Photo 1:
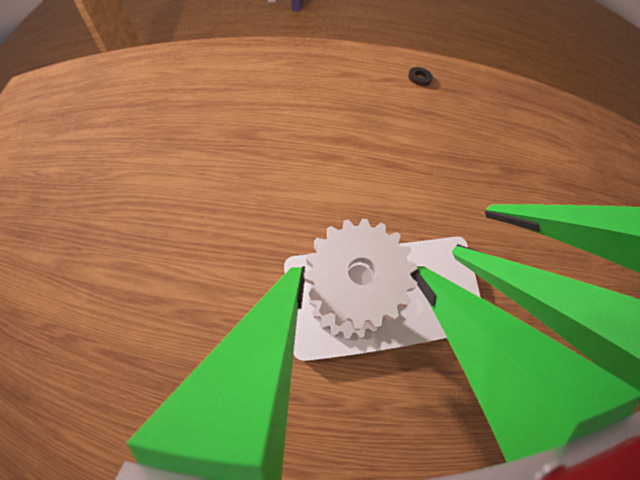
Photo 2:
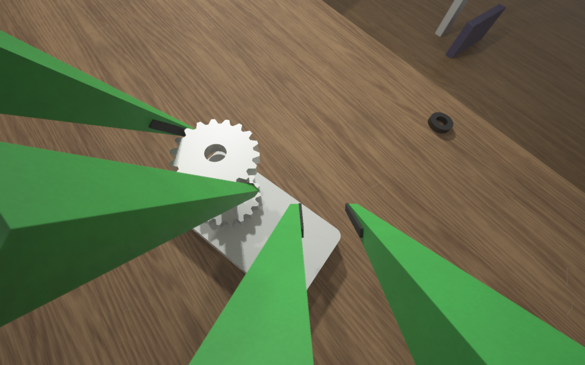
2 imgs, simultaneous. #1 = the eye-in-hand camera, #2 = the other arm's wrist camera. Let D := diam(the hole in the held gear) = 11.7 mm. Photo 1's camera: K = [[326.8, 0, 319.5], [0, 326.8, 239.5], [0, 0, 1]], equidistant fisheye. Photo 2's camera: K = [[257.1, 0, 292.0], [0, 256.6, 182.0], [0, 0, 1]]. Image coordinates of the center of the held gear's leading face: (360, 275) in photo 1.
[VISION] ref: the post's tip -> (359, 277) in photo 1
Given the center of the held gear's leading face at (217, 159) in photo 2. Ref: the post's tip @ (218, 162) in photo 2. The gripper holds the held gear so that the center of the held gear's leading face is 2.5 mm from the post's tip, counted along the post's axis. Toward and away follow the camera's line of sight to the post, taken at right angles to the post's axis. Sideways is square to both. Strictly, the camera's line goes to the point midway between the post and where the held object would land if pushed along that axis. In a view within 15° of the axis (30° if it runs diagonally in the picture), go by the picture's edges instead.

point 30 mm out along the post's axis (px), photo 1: (369, 254)
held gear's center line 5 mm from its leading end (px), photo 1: (361, 272)
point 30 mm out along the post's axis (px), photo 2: (207, 127)
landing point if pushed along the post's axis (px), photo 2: (218, 162)
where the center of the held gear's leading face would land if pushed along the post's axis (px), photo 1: (359, 277)

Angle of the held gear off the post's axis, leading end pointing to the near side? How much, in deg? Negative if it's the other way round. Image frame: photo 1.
0
